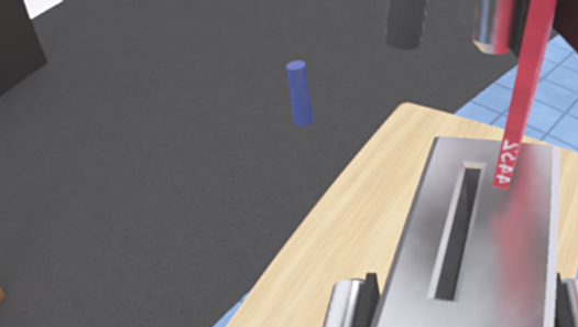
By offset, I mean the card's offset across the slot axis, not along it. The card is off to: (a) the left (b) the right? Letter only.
b

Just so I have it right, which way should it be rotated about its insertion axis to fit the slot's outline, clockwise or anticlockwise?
Anticlockwise

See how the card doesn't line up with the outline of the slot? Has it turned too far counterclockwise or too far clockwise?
clockwise

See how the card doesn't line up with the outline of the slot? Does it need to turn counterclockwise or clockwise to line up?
counterclockwise

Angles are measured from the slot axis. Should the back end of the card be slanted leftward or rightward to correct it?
It should be slanted leftward.

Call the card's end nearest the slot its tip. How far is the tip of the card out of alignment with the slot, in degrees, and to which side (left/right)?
8 degrees, left

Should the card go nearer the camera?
Yes

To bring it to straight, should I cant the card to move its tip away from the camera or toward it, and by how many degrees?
Tip toward the camera, 2°

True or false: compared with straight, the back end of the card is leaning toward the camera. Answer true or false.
true
